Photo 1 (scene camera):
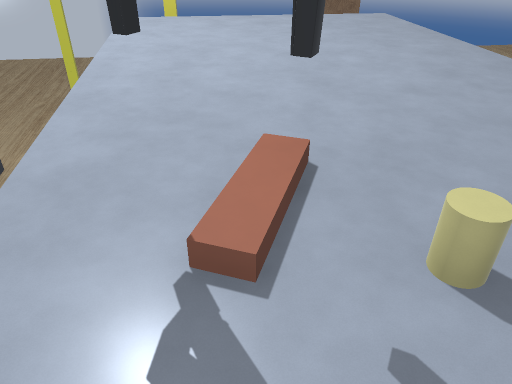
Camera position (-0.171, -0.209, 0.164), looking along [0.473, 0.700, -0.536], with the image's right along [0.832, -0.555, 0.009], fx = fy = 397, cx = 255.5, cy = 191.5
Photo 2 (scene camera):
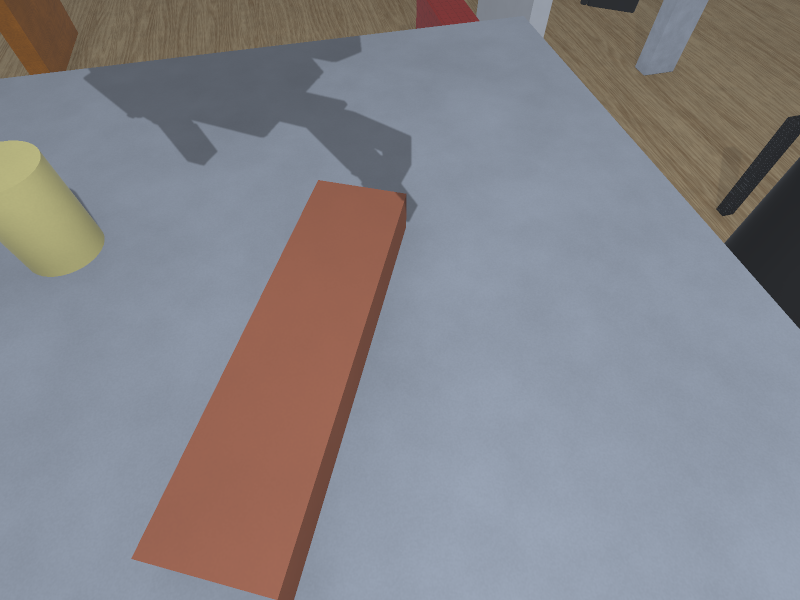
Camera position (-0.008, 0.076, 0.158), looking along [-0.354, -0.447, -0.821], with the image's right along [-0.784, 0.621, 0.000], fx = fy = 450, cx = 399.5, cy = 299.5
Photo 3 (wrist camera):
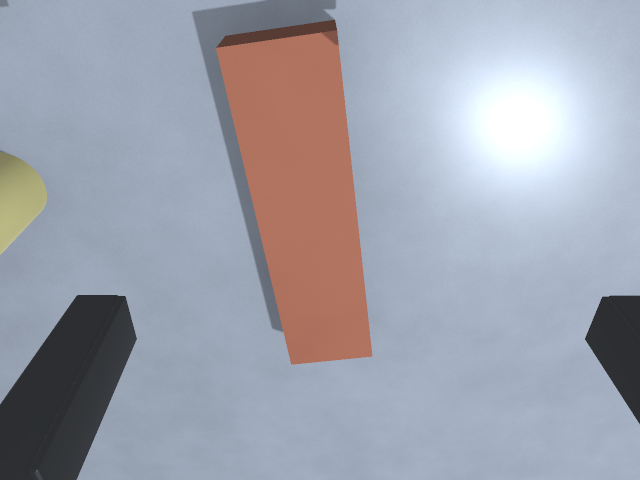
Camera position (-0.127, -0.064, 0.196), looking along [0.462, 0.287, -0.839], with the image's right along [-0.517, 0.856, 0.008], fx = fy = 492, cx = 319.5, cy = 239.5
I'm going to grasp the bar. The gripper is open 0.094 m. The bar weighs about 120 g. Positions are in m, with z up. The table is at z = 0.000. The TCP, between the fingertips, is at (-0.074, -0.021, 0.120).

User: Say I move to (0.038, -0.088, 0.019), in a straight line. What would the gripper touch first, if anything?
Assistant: The plastic cylinder

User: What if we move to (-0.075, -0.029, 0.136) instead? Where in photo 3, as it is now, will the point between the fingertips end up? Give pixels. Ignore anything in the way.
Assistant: (336, 358)

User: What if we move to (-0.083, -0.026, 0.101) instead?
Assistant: (356, 225)

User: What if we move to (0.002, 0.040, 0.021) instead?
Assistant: (362, 330)

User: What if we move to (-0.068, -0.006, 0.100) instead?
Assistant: (392, 303)

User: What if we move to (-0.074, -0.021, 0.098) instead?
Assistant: (355, 255)

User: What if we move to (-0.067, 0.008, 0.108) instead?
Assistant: (438, 347)

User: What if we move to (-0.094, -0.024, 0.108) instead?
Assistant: (397, 208)

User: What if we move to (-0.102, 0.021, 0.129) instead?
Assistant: (635, 337)
